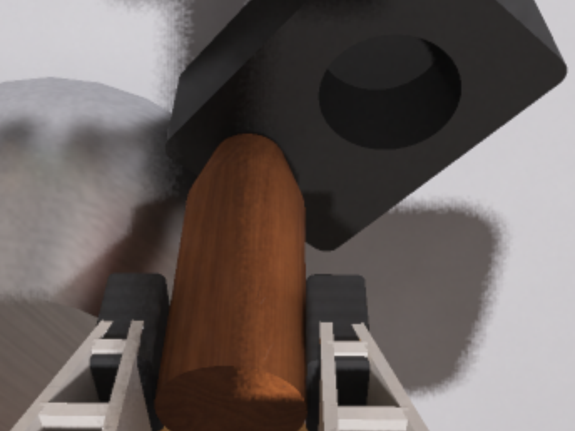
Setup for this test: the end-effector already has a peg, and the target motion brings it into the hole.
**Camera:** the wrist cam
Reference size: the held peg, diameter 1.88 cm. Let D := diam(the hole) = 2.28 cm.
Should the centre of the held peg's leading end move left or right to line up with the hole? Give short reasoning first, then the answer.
Tip at (249, 161), hole at (389, 95)
Gap along the axis ≈ 1.6 mm
Pushed straight in, it lands at (249, 155)
Its miss has a component of 141.9 px left
Scale that way ≈ 6.03 px/mm
Offset = 141.9 / 6.03 = 23.5 mm
=> right
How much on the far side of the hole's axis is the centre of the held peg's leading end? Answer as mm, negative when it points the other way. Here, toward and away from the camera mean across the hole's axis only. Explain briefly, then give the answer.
Tip at (249, 161), hole at (389, 95)
Gap along the axis ≈ 1.6 mm
Pushed straight in, it lands at (249, 155)
Its miss has a component of 55.1 px to the far side
Scale that way ≈ 4.74 px/mm
Offset = 55.1 / 4.74 = 11.6 mm
=> 11.6
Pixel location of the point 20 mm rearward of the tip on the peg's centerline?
(242, 248)
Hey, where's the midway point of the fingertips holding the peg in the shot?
(238, 310)
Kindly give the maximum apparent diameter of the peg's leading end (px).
71
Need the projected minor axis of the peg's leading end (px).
54
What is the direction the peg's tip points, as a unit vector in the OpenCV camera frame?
[0.03, -0.63, 0.77]
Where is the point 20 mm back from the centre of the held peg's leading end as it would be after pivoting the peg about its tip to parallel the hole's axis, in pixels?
(242, 248)
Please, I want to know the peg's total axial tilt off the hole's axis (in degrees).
0
